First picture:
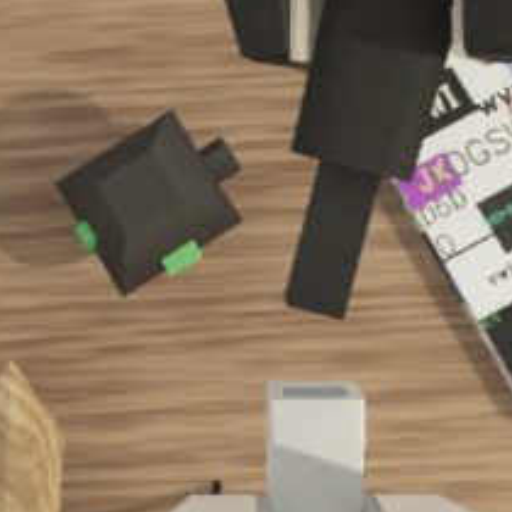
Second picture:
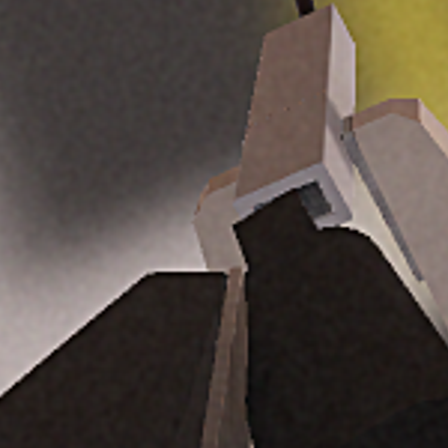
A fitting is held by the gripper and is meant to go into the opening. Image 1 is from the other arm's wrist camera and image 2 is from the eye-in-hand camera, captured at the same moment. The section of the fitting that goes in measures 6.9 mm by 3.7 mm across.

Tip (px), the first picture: (312, 310)
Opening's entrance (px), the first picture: (314, 390)
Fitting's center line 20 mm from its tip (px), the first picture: (355, 145)
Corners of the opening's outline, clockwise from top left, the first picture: (282, 386), (343, 386), (347, 395), (283, 395)
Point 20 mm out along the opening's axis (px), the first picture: (314, 215)
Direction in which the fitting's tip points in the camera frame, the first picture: [-0.25, 0.97, 0.02]
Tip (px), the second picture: (272, 220)
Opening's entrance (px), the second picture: (292, 210)
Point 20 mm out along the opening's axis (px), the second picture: (282, 315)
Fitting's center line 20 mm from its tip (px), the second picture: (312, 309)
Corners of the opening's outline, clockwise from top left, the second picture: (252, 208), (315, 181), (332, 212), (271, 238)
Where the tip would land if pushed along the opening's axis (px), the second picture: (277, 180)
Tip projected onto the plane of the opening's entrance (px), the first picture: (312, 382)

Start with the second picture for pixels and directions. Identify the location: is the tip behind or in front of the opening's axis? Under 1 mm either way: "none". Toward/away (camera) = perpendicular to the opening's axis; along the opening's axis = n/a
In front

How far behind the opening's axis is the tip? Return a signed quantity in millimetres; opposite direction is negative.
-3.1

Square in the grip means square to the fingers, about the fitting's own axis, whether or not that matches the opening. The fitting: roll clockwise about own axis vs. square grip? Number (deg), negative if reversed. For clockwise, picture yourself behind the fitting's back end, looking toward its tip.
-28

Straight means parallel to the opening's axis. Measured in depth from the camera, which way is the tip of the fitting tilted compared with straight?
Away from the camera

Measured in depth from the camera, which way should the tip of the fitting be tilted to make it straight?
Toward the camera

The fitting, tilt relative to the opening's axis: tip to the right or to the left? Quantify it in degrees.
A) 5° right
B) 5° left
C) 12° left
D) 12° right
C

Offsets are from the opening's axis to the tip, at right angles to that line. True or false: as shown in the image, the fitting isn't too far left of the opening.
False

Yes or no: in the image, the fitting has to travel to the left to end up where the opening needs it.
No
